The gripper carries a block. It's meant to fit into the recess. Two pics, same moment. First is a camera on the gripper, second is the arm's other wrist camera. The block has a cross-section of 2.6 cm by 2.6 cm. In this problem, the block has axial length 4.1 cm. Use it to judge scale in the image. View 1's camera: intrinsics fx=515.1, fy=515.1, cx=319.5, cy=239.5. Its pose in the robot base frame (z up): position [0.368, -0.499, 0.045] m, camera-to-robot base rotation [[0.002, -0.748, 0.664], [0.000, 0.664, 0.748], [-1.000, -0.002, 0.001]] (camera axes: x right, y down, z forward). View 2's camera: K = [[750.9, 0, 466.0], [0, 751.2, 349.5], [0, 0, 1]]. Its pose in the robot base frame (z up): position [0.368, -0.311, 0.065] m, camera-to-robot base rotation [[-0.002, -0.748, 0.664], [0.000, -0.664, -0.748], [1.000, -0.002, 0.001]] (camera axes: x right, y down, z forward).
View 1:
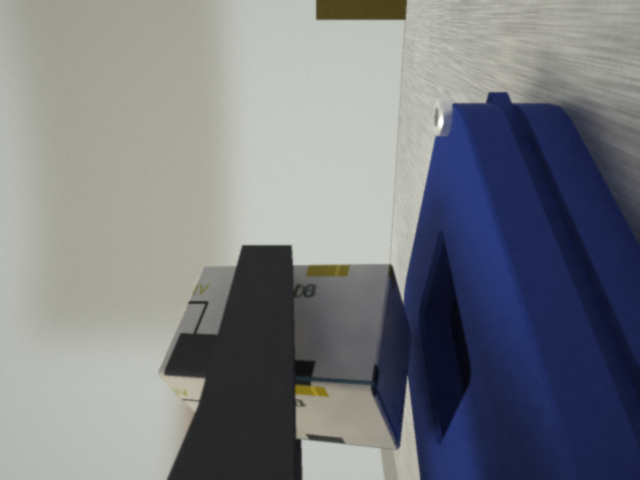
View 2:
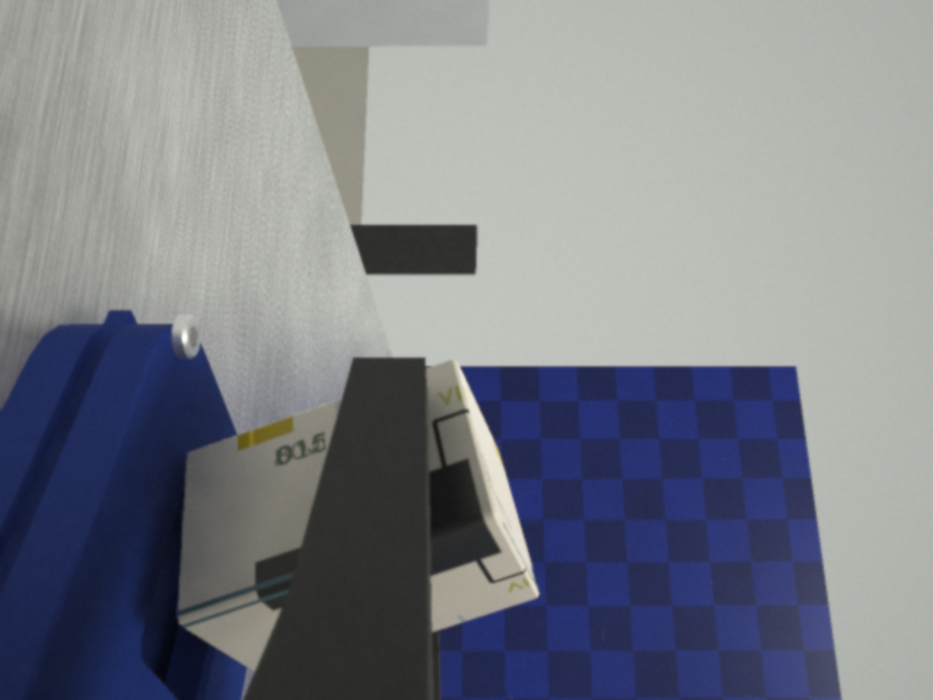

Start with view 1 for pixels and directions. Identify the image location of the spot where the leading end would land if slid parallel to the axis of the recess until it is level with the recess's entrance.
[432, 357]

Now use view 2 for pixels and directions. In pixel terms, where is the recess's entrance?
[195, 592]

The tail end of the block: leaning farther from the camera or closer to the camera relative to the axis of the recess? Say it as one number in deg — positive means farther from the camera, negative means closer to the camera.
-10

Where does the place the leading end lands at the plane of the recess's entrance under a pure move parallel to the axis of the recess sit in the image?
[182, 569]

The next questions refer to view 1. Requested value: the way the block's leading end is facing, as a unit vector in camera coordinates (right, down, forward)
[0.94, -0.03, -0.34]

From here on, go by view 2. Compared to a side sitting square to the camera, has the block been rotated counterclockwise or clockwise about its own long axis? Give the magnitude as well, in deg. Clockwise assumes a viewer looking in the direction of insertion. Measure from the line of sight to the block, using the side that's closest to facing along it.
32 degrees clockwise

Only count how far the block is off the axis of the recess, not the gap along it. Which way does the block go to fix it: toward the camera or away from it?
Away from the camera, 7 mm.

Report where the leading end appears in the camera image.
[230, 568]

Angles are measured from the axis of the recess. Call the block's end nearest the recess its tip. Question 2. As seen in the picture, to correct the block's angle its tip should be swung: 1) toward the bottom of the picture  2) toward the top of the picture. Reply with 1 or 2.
2

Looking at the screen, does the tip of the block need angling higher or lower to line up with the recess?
Higher

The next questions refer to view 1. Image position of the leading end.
[396, 357]

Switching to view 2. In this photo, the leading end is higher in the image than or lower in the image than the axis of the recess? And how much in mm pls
3 mm higher

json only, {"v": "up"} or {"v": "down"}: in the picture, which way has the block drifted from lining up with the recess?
{"v": "up"}

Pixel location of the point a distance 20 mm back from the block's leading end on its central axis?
[360, 524]

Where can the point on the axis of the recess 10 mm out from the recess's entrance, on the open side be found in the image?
[262, 591]

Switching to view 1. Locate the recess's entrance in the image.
[439, 338]

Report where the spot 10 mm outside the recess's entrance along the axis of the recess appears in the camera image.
[383, 338]

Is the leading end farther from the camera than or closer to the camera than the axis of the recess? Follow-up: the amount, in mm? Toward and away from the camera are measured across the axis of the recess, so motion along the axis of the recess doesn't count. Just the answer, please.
6 mm farther

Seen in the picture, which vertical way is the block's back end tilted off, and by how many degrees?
Up, 2°

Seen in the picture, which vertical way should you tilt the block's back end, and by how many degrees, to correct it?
Down, 2°
